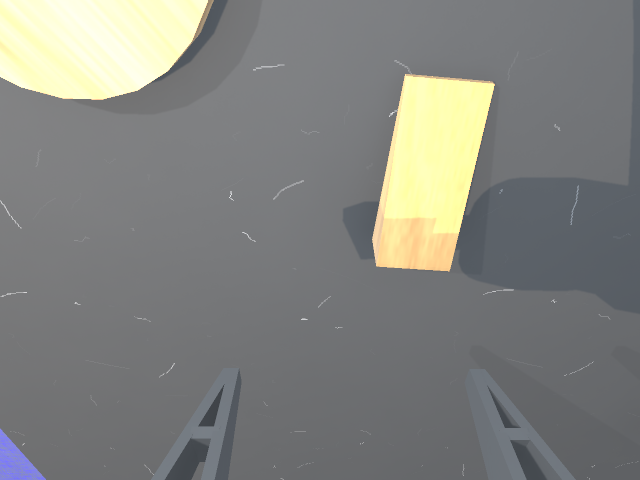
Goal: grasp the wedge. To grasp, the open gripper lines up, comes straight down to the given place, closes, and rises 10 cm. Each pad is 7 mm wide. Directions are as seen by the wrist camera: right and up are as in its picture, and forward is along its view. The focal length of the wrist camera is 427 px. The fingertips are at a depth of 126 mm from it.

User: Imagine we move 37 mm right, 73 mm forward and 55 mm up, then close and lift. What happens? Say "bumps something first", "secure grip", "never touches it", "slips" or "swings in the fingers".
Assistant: secure grip
